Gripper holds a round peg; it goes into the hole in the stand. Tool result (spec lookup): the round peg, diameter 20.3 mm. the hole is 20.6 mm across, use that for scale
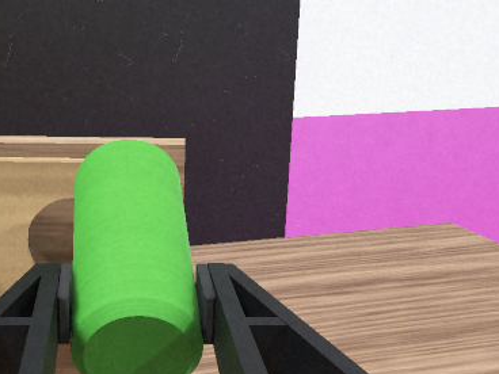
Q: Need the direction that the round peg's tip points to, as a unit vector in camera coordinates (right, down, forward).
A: [-0.02, -0.61, 0.79]

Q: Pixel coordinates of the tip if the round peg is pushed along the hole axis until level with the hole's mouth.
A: (130, 165)

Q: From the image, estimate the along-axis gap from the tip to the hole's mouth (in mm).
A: 13.5 mm

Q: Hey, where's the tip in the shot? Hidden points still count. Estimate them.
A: (127, 180)

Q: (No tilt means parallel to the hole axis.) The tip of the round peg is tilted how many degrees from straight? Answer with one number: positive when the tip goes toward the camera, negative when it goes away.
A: +17°

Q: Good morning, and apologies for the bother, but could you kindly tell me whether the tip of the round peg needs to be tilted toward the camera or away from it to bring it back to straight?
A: Away

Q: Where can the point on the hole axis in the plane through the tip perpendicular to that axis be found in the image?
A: (67, 264)

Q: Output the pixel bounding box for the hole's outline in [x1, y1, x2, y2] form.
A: [26, 198, 121, 288]

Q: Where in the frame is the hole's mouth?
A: (73, 244)

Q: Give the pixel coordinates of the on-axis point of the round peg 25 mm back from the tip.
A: (131, 256)

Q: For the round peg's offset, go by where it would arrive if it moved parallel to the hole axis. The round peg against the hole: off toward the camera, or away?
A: toward the camera

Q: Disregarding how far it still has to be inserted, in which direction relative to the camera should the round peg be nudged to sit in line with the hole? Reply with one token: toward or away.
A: away
